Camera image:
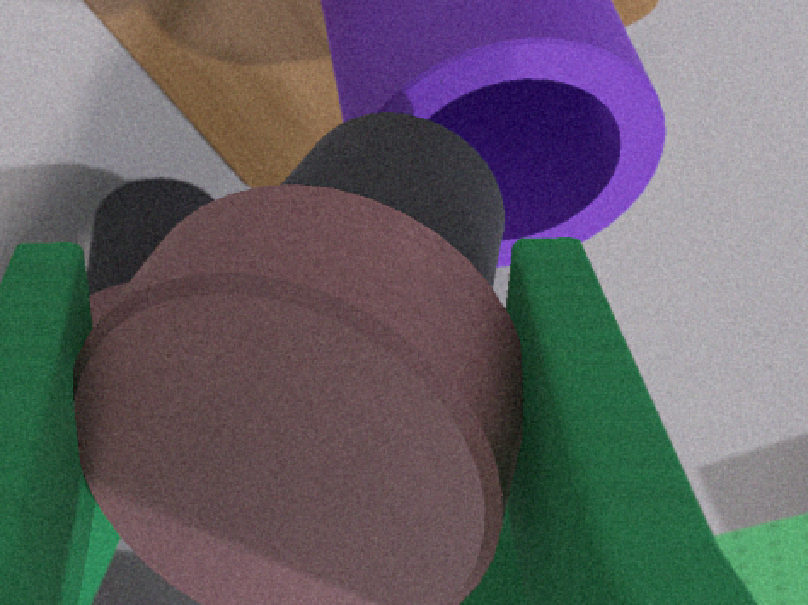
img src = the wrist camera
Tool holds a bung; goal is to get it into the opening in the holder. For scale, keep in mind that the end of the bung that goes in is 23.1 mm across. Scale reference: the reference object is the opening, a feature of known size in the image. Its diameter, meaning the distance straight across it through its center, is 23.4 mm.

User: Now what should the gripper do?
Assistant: Tilt the bung's rear end 18 degrees right and 21 degrees away from the camera, pivoting on its tip. Move the bung 0.0119 m right and 0.0066 m away from the camera. Then push it straight in.
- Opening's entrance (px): (510, 164)
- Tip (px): (399, 207)
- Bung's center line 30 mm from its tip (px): (308, 396)
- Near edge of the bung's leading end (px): (383, 112)
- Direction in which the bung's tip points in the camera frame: [0.32, -0.41, 0.85]
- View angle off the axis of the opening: 46 degrees
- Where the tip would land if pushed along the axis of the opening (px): (386, 150)
